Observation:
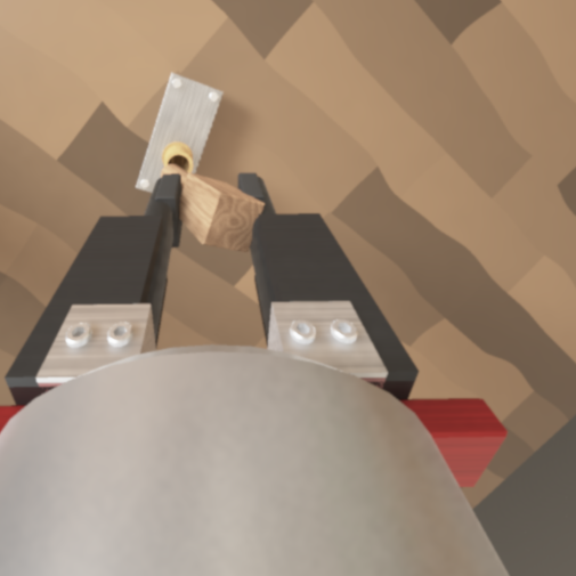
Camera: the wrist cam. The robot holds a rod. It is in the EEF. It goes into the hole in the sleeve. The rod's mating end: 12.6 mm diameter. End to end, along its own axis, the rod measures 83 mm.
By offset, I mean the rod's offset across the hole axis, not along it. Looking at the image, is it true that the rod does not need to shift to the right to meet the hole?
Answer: No
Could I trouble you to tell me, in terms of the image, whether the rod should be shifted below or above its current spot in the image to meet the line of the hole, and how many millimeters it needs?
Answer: Above, 3 mm
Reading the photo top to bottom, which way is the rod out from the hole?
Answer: Toward the bottom
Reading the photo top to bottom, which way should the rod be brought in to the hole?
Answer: Toward the top
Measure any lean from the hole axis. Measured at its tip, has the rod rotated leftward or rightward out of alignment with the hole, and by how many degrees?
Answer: Leftward, 15°
